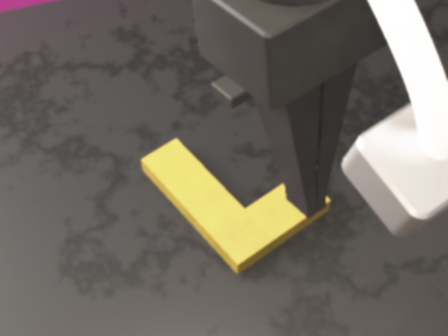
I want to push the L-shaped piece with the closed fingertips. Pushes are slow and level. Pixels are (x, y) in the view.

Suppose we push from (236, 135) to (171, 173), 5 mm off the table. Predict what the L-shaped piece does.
It slides, and turns counterclockwise by about 20° (seen from above).
